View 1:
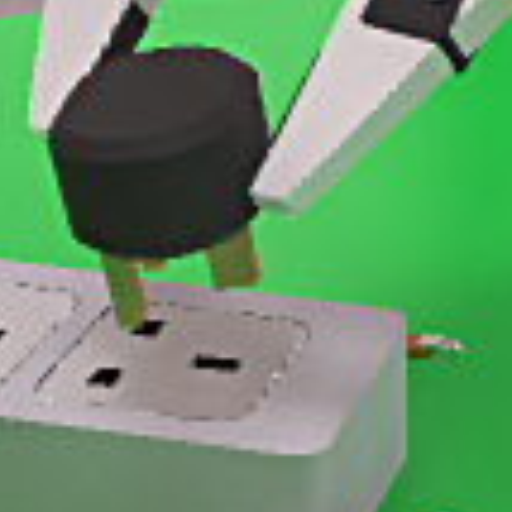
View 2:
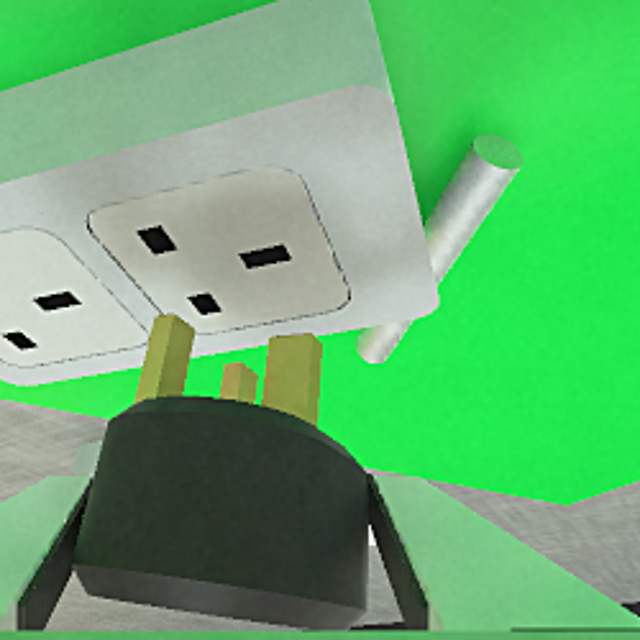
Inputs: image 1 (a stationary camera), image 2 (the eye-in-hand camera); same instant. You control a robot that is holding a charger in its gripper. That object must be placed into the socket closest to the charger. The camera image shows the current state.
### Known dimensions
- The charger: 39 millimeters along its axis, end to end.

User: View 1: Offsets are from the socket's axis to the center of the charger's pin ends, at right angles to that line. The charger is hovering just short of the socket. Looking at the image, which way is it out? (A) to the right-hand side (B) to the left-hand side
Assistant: A
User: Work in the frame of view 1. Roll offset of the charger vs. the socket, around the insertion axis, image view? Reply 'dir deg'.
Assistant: ccw 9
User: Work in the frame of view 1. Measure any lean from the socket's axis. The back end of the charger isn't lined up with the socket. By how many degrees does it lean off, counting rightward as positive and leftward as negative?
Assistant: -10°
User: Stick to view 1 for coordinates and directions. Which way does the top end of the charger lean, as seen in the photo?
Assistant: Left
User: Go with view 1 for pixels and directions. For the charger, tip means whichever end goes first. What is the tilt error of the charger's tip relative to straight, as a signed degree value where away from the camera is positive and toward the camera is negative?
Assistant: +2°
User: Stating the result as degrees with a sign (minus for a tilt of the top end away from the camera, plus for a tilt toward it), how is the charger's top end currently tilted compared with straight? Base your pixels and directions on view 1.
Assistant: +2°
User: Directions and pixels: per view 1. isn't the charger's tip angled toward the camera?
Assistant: no
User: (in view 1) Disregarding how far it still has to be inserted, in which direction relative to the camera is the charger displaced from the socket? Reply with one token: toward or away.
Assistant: toward
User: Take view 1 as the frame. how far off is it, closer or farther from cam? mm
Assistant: closer, 4 mm
